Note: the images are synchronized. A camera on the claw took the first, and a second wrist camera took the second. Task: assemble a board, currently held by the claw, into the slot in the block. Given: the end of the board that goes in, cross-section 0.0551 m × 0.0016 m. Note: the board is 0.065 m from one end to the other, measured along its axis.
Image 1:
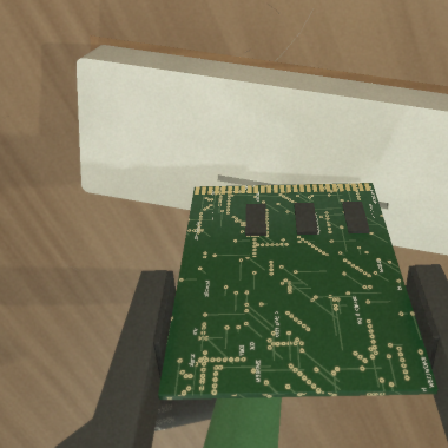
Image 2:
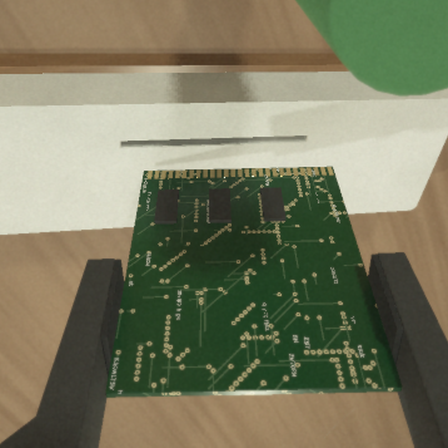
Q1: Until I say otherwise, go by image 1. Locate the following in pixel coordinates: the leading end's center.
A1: (283, 186)
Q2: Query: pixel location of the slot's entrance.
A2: (301, 192)
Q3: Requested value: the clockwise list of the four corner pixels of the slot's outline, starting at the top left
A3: (218, 175), (388, 203), (387, 209), (217, 181)
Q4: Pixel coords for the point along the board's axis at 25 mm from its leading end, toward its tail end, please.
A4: (287, 245)
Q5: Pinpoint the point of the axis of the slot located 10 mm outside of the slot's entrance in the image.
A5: (299, 209)
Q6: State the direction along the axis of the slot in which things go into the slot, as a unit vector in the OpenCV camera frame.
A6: [0.15, -0.37, 0.92]
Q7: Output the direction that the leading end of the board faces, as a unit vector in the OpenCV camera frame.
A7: [-0.01, -0.47, 0.88]
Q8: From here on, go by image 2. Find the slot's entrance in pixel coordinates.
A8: (216, 141)
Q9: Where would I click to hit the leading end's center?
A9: (238, 170)
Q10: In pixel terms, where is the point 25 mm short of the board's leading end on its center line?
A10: (242, 233)
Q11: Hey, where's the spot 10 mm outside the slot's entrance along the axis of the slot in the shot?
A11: (222, 165)
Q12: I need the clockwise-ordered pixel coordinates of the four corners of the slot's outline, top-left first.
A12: (120, 141), (307, 136), (305, 141), (120, 147)
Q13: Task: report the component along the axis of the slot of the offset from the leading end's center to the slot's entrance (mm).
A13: 6.7
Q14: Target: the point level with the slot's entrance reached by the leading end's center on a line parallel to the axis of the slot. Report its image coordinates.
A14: (233, 154)
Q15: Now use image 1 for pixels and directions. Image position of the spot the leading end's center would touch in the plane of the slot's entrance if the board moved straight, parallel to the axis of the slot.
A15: (285, 175)
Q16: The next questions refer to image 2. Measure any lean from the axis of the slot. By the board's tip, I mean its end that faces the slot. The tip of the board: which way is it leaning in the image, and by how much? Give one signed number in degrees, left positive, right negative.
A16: -7°
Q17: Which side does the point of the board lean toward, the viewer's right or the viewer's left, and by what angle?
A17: The viewer's right, 7°
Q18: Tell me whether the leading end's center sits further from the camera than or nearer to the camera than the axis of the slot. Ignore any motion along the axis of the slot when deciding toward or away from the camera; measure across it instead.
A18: Further
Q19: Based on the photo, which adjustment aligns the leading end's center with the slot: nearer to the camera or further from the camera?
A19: Nearer
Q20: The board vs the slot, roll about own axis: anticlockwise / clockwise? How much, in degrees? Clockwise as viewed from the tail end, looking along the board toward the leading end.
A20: 7 degrees anticlockwise
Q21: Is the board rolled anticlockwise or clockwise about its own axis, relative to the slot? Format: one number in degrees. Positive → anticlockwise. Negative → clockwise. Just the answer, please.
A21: 7
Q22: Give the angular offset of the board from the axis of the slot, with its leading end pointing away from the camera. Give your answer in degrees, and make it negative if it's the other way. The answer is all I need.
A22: 8
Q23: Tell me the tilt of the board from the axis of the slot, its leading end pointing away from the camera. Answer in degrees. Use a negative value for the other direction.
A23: 8
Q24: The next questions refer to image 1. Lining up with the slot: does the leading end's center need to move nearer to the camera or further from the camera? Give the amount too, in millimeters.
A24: 5.2 mm further
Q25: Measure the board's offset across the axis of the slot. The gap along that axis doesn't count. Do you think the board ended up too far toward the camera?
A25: Yes
